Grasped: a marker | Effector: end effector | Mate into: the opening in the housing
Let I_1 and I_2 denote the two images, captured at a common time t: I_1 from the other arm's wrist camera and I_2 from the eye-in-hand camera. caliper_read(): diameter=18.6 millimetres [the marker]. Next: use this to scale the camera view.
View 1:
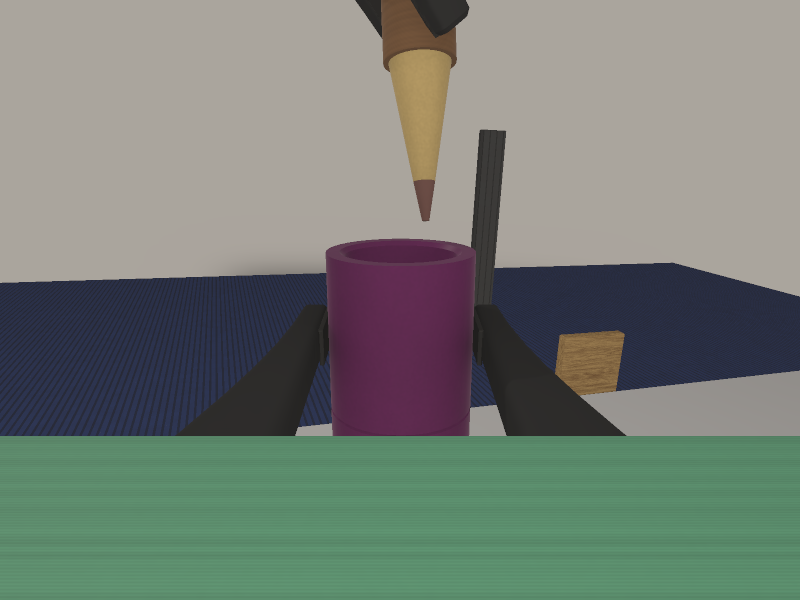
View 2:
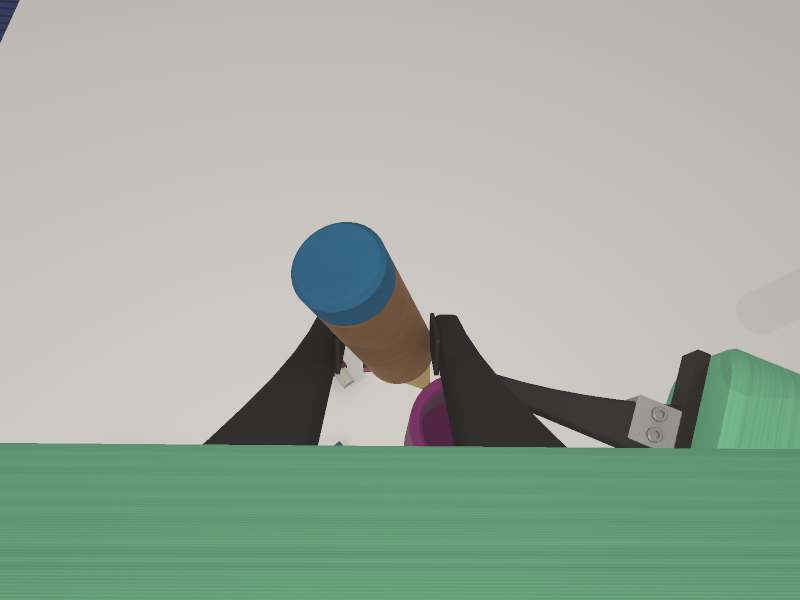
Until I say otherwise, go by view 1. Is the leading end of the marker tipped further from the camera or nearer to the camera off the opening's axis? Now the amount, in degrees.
Nearer, 14.4 degrees
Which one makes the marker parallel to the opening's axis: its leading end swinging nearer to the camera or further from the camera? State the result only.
Further
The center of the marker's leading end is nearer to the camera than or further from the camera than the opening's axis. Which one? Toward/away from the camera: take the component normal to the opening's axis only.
Further
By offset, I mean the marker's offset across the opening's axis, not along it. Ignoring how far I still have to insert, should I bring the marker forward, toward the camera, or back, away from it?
I should bring it forward.
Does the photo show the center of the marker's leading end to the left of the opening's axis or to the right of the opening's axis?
Right
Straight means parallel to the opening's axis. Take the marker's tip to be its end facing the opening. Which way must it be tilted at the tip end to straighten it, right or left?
left
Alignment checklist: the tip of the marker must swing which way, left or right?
left
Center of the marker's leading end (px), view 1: x=425, y=220
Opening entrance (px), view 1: x=400, y=250
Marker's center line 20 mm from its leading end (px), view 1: x=422, y=141
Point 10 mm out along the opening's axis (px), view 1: x=400, y=207
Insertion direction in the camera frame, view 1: [0.00, 0.96, 0.28]
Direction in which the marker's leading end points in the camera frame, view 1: [0.04, 1.00, 0.03]
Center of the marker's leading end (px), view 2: x=427, y=387
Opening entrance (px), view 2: x=461, y=425
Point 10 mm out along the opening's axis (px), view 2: x=465, y=420
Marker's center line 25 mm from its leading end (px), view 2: x=411, y=365
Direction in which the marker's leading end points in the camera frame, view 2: [0.23, 0.38, 0.90]
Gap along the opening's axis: 4.9 mm
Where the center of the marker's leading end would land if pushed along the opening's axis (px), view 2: x=426, y=390
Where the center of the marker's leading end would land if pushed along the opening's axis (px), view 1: x=425, y=240
